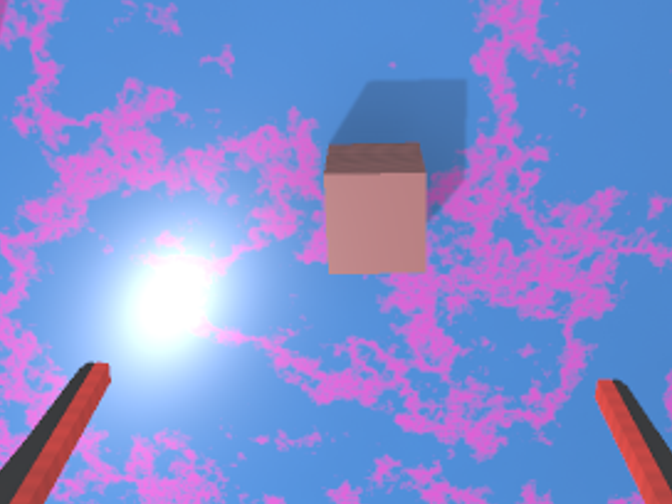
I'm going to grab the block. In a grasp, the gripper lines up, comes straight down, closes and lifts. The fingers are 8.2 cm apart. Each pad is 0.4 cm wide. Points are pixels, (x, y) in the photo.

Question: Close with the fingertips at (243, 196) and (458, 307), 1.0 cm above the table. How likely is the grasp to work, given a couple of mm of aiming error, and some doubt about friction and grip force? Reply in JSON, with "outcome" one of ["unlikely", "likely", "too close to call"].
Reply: {"outcome": "unlikely"}
